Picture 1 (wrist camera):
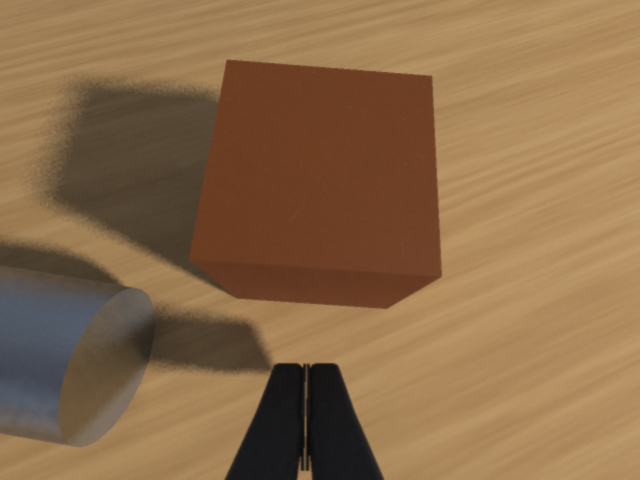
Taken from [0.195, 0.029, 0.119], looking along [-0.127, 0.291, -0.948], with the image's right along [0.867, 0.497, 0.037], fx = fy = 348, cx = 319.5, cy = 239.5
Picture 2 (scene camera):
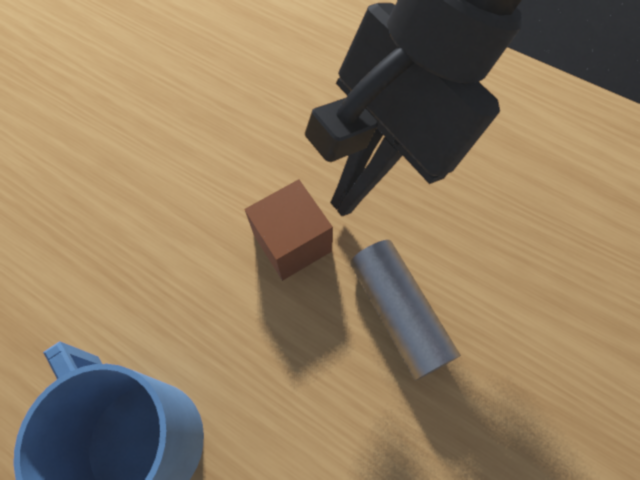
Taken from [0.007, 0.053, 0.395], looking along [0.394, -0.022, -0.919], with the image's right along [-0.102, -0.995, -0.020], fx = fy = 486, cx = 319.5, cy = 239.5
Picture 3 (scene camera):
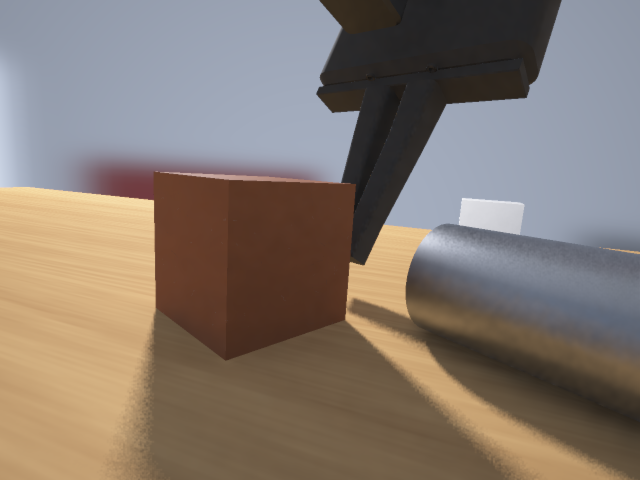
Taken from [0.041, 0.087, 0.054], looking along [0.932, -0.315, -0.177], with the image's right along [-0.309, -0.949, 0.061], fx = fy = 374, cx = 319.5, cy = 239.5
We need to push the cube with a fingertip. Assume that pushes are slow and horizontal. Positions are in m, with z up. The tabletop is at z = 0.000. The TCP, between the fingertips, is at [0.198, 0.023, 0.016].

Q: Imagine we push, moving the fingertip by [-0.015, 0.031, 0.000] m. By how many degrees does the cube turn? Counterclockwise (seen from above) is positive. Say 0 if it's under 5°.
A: 0
